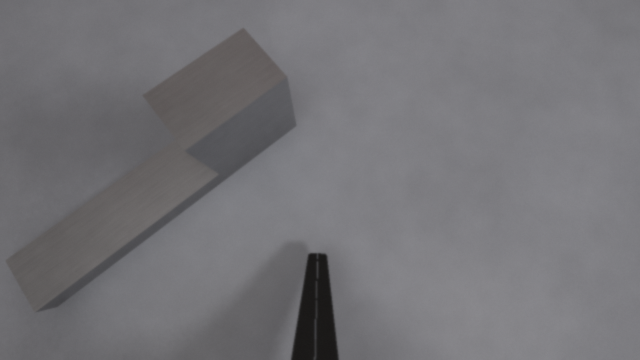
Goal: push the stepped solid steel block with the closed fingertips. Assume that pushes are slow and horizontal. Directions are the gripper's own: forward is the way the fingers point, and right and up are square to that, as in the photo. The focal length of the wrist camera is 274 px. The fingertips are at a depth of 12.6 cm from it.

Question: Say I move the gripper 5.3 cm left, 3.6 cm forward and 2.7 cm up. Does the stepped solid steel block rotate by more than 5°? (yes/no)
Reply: no

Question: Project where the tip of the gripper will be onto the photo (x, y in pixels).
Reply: [212, 161]

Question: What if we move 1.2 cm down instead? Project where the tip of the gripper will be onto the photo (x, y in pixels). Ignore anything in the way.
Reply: [317, 271]

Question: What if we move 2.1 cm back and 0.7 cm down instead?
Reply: [316, 310]
